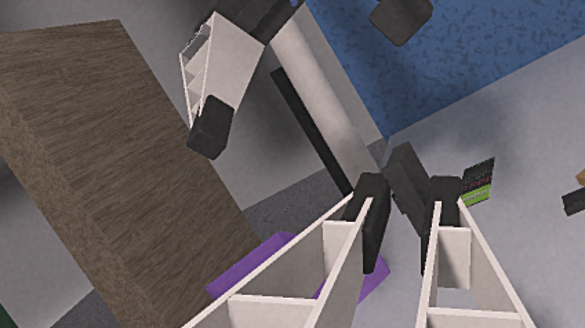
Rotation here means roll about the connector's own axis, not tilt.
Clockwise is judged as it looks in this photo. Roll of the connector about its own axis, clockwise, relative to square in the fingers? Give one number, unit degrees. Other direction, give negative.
-29
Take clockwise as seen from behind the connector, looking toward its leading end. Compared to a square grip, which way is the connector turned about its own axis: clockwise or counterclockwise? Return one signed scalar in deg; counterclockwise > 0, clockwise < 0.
29
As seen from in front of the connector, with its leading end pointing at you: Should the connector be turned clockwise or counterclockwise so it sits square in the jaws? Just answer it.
Counterclockwise
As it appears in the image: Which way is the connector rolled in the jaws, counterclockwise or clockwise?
Counterclockwise
